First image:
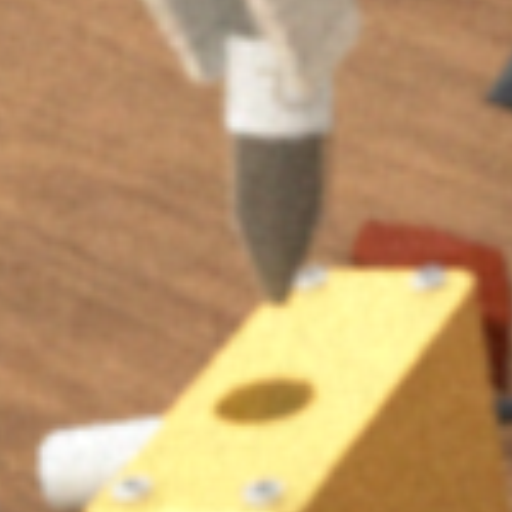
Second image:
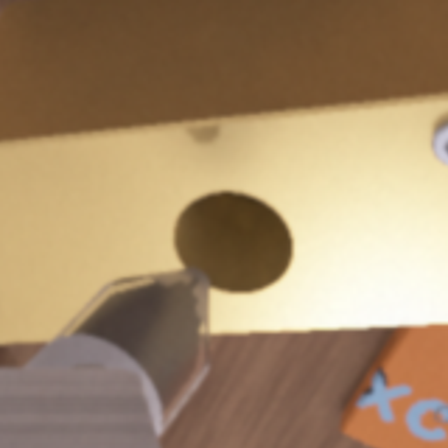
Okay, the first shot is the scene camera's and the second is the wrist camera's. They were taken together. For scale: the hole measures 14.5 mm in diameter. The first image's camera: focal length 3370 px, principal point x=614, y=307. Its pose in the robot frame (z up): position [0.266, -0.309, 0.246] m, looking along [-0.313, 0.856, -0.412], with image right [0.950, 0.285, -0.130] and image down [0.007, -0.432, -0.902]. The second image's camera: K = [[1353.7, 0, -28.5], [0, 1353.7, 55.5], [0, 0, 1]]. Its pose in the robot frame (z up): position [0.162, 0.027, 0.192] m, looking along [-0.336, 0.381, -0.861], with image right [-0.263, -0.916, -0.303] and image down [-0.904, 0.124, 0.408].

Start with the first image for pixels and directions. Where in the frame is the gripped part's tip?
x=277, y=304
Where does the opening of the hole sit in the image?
x=265, y=400
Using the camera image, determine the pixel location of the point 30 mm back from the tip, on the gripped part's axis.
x=279, y=84
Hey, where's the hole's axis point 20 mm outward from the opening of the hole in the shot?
x=239, y=267
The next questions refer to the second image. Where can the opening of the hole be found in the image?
x=232, y=243
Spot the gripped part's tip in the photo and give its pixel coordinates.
x=195, y=281
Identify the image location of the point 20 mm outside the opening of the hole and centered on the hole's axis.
x=207, y=341
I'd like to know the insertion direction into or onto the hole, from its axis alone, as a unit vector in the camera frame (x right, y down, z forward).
[0.30, -0.41, 0.86]
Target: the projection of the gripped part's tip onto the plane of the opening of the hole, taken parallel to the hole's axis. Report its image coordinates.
x=213, y=218
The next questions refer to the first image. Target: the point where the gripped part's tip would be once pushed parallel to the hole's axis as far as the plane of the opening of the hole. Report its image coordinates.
x=294, y=395
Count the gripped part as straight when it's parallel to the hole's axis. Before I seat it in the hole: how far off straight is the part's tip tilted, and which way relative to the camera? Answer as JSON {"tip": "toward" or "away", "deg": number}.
{"tip": "toward", "deg": 9}
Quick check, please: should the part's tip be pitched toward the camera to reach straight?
No
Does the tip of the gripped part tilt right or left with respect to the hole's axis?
Left
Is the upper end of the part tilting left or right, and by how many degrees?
Right, 11 degrees
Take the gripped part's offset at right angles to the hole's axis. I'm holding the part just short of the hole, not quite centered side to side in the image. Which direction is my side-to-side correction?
Leftward.
